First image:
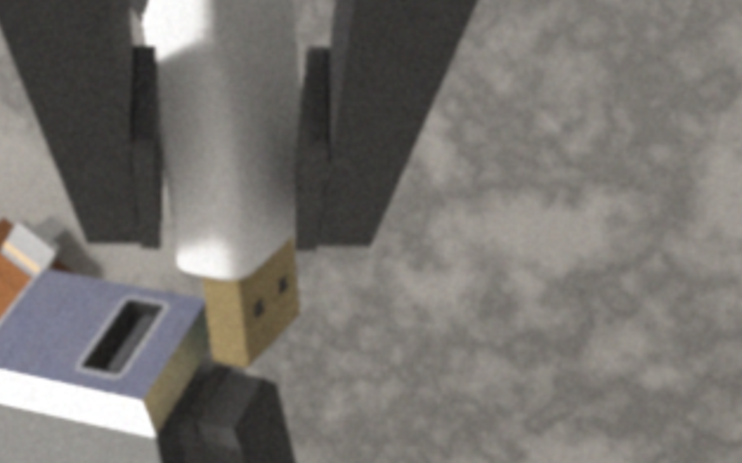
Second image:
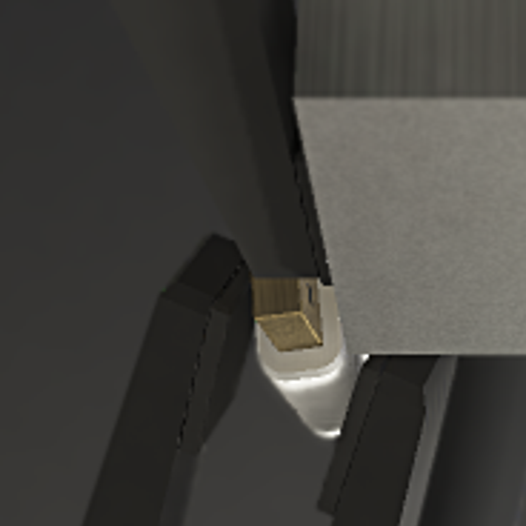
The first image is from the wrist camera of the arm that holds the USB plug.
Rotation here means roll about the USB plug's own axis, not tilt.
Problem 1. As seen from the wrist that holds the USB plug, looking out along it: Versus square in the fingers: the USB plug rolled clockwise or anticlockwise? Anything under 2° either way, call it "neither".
Clockwise
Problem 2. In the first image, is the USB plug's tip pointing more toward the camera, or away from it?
Away
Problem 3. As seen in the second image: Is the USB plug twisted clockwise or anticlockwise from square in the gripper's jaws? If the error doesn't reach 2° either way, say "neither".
Anticlockwise
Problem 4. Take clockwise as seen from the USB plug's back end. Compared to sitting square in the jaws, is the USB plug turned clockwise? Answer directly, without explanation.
Yes
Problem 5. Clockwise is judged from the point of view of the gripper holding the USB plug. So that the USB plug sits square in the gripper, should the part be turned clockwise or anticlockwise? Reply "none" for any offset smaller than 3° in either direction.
Anticlockwise
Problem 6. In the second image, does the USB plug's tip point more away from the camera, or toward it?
Toward
